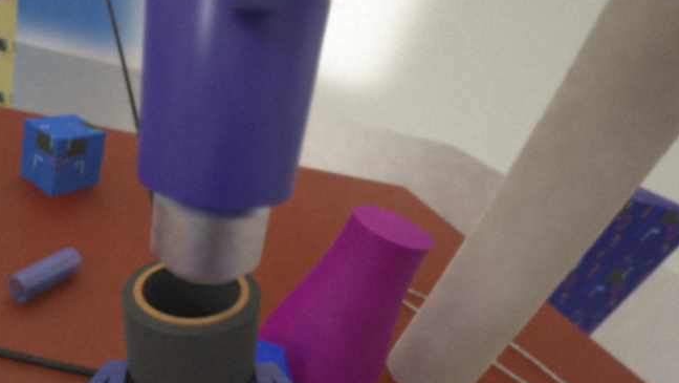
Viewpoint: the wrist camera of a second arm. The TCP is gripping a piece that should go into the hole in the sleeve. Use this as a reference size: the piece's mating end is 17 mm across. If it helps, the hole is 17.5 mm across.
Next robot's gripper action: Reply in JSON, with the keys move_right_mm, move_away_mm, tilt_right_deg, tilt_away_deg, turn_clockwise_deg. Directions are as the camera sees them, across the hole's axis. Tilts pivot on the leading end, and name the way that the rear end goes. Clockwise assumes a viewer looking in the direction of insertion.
{"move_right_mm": -2.0, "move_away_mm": 4.5, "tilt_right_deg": -6, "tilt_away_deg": -1, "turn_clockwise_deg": 0}

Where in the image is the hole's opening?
(191,287)

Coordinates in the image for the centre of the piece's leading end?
(203,263)

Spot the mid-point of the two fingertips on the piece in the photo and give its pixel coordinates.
(246,10)

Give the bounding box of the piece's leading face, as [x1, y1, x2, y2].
[166, 246, 241, 284]

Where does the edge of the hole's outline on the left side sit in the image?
(141,287)

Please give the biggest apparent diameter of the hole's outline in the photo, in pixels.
101

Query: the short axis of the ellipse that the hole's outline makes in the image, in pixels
56

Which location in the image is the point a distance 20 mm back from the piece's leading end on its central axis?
(219,137)

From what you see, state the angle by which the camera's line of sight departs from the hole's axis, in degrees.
56.4

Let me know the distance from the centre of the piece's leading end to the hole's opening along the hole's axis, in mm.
7.5

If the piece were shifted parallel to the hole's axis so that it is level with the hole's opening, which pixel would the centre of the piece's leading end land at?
(203,303)

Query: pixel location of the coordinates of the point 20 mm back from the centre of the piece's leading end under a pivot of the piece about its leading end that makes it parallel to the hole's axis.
(206,137)

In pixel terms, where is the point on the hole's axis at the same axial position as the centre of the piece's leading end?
(191,249)

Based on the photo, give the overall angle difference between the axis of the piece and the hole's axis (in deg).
5.6
